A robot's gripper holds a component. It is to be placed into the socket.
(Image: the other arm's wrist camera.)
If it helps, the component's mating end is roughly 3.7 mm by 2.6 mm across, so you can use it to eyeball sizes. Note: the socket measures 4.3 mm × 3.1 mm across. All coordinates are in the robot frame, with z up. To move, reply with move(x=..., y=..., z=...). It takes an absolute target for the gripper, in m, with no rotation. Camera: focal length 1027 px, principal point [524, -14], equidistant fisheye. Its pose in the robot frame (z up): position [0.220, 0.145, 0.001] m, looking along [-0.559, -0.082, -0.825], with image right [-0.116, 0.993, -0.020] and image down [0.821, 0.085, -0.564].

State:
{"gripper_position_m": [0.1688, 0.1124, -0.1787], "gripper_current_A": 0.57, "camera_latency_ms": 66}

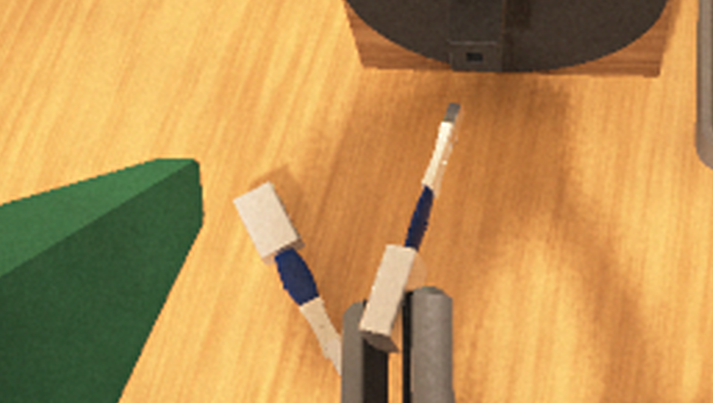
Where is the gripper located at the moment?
[0.1688, 0.1124, -0.1787]
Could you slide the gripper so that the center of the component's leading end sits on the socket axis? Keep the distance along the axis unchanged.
move(x=0.1686, y=0.1152, z=-0.1780)
